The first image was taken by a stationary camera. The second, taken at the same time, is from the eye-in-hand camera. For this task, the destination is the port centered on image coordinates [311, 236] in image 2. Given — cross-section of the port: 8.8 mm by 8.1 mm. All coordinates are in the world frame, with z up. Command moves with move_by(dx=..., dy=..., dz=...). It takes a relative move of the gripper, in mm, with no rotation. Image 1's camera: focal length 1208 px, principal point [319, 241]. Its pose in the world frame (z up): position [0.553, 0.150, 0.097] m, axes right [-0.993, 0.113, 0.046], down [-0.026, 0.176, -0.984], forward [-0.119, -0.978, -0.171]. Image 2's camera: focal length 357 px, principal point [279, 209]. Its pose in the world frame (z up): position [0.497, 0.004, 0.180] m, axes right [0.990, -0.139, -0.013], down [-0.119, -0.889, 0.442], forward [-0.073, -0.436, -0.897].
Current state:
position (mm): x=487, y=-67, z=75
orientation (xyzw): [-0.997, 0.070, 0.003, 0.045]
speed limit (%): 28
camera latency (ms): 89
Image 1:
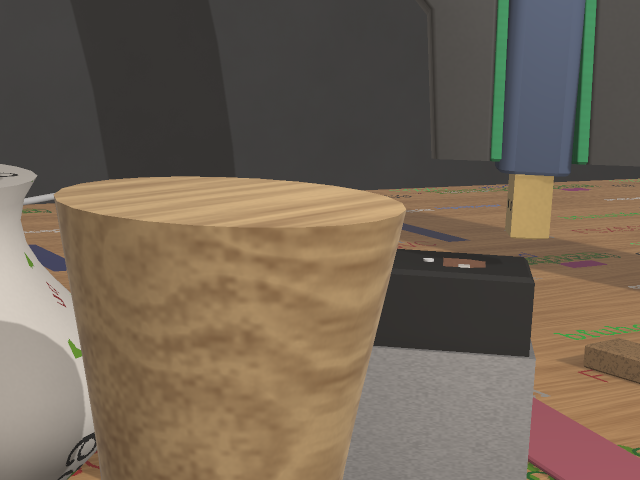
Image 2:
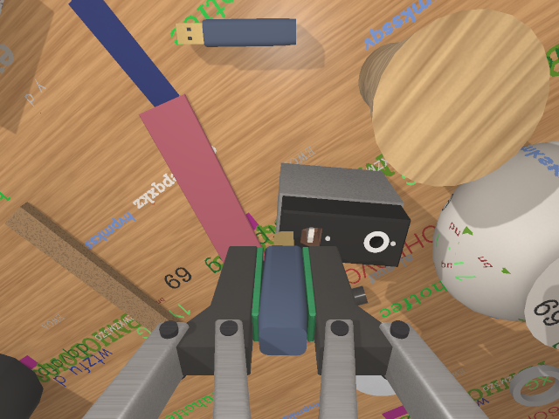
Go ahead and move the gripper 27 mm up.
move_by(dx=0, dy=0, dz=27)
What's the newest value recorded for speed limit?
28%
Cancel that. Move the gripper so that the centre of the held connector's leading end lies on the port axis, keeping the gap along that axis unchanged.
move_by(dx=11, dy=-4, dz=0)
